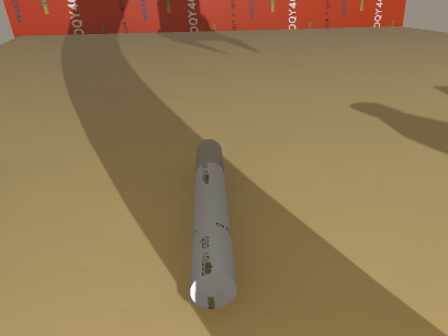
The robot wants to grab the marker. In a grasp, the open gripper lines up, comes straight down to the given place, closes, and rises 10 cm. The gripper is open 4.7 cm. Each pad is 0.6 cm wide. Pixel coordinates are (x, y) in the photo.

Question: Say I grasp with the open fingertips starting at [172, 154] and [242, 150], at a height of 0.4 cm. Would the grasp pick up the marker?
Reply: No.
